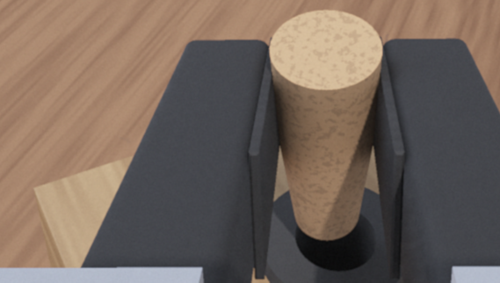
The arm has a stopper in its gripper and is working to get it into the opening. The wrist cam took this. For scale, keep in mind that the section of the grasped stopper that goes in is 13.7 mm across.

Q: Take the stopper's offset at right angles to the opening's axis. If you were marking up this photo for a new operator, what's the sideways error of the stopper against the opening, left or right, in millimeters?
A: Left, 2.2 mm
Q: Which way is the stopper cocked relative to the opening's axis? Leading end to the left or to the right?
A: right
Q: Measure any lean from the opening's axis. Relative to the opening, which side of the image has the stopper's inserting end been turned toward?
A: Right
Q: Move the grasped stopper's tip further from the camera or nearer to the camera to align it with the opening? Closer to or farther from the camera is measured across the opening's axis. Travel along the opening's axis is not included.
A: further
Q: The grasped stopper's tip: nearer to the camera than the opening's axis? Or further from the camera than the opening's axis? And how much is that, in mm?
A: 1.6 mm nearer
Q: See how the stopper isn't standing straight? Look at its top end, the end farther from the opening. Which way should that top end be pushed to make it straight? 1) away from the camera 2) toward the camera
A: 1
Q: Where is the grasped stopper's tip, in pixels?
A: (326, 212)
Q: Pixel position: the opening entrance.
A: (336, 237)
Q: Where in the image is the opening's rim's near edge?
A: (331, 270)
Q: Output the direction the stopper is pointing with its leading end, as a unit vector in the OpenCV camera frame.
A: [0.01, 0.68, 0.73]
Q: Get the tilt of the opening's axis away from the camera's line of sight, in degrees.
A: 39
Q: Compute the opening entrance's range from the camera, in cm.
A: 13.6 cm
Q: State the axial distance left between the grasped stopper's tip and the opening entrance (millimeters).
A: 7.9
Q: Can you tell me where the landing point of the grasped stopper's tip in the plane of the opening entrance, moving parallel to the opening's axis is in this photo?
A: (322, 242)
